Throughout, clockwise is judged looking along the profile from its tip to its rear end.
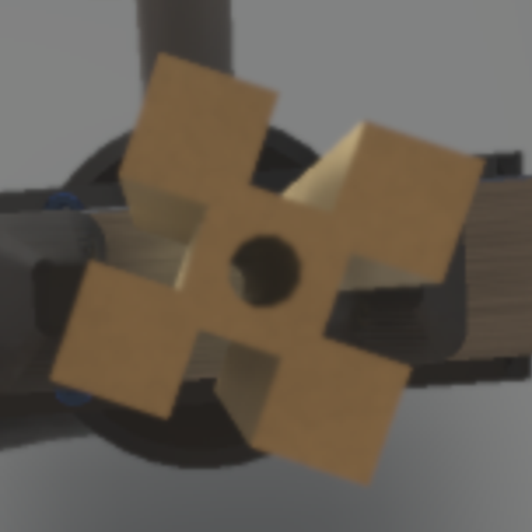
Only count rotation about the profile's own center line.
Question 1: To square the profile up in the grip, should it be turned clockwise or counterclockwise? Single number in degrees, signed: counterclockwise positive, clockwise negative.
22.5
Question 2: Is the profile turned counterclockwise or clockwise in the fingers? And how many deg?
Clockwise, 22.5°
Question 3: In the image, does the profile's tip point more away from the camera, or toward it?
Toward
